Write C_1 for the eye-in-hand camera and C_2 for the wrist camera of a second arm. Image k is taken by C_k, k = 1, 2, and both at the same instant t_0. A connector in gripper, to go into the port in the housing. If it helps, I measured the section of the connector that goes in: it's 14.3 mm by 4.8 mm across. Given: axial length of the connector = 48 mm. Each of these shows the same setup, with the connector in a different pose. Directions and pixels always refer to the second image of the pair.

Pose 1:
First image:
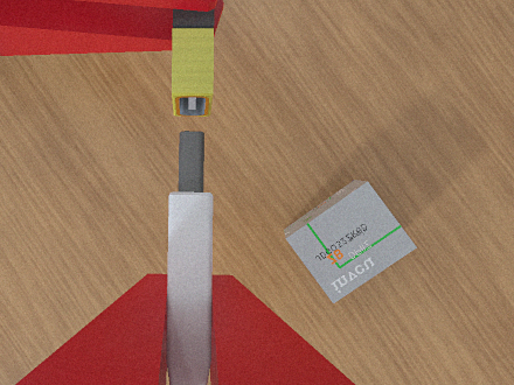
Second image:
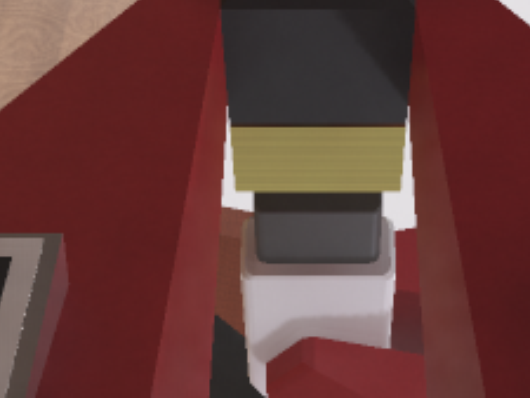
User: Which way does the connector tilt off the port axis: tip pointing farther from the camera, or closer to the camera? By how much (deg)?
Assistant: 0 degrees
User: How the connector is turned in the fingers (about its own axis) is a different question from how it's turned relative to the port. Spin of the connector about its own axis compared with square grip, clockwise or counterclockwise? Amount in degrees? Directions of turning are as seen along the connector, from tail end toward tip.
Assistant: 0 degrees
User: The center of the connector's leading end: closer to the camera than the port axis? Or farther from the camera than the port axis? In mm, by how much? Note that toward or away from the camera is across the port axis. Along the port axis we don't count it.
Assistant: 0.0 mm

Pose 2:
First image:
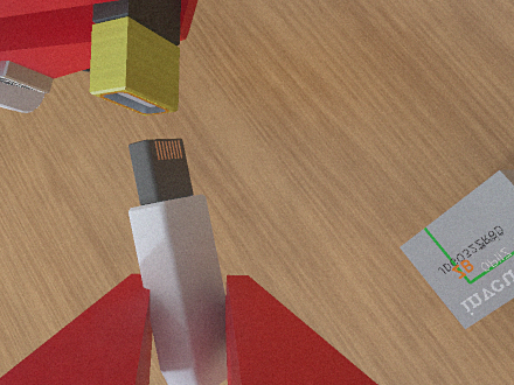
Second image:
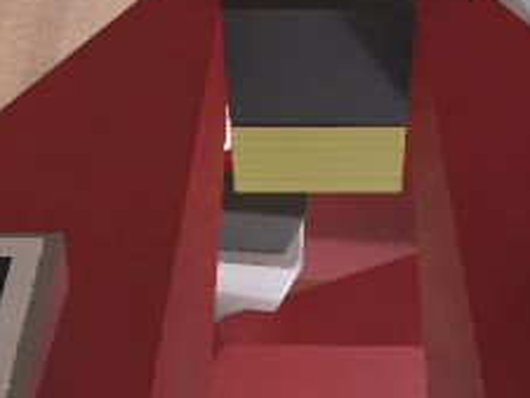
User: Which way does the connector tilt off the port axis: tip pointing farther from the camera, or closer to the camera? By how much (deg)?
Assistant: Closer, 8 degrees
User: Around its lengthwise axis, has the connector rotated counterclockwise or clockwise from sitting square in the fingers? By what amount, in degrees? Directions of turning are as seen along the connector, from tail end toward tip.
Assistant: Counterclockwise, 29 degrees
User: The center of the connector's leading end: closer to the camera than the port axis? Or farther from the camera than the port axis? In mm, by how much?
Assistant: 0.0 mm

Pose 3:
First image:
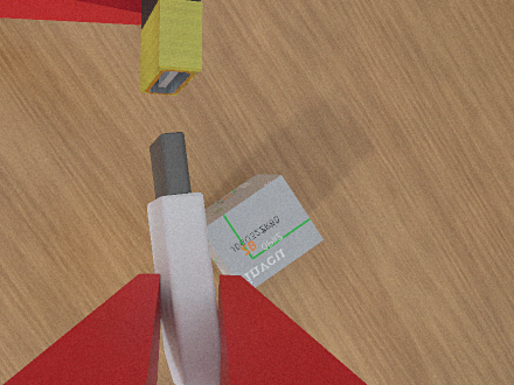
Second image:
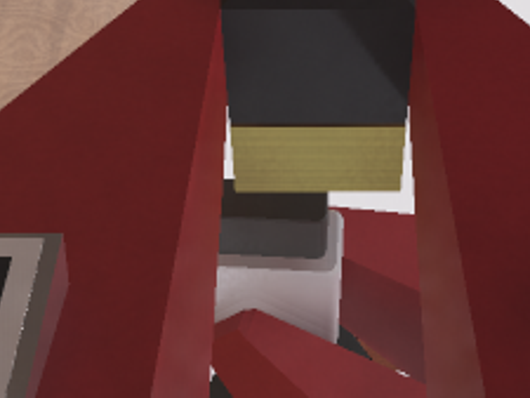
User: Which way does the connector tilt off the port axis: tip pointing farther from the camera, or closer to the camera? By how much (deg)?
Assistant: Closer, 8 degrees
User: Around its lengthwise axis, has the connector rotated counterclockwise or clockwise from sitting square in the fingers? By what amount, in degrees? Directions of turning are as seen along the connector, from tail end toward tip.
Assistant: Clockwise, 13 degrees
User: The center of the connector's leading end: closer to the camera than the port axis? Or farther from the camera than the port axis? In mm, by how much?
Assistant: Farther, 1.2 mm

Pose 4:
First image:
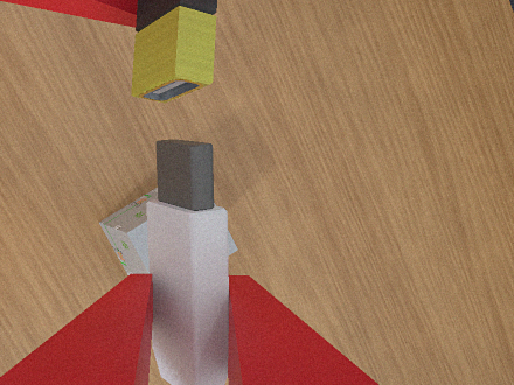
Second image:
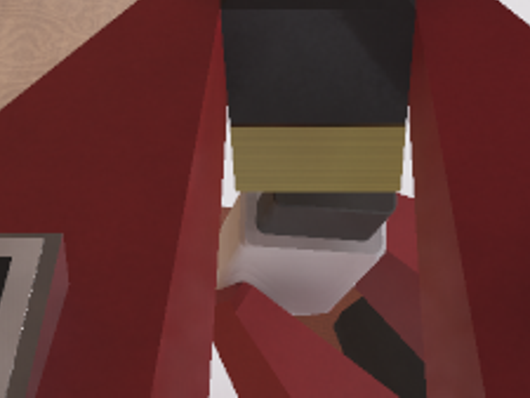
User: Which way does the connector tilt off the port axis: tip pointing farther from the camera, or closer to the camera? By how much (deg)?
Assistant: Closer, 13 degrees
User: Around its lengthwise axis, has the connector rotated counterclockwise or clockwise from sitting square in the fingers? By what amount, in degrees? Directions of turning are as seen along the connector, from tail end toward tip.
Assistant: Clockwise, 32 degrees
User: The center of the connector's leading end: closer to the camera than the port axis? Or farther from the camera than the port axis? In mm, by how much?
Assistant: Farther, 2.4 mm

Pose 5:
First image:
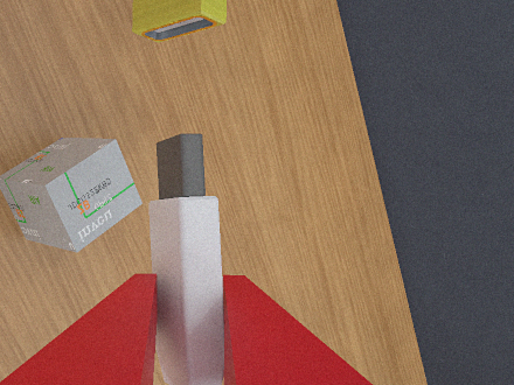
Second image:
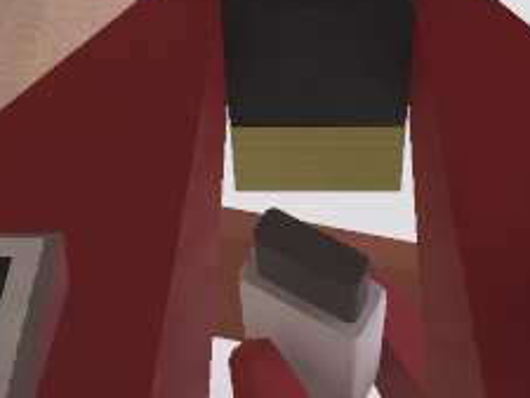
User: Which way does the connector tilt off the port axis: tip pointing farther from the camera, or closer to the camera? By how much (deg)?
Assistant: Closer, 6 degrees
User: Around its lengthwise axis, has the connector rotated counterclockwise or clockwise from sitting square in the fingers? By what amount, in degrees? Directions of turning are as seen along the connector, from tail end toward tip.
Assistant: Clockwise, 23 degrees
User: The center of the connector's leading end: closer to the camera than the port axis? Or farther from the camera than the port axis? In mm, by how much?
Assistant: Farther, 1.4 mm
